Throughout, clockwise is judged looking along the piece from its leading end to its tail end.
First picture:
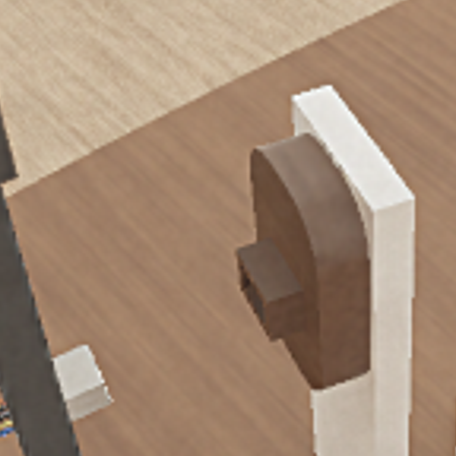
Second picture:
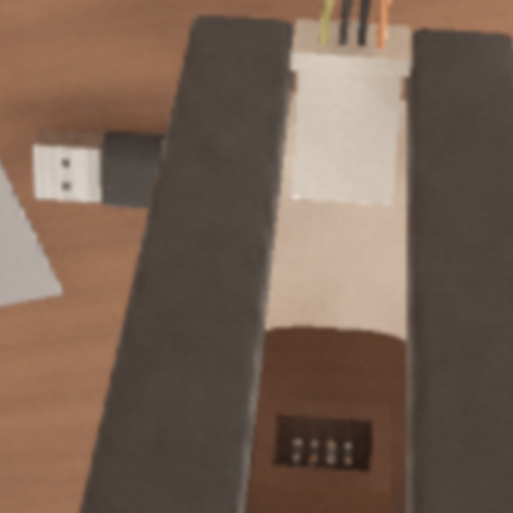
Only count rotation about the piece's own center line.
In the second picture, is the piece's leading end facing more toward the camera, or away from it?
Away

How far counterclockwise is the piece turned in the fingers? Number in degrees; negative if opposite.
0.0
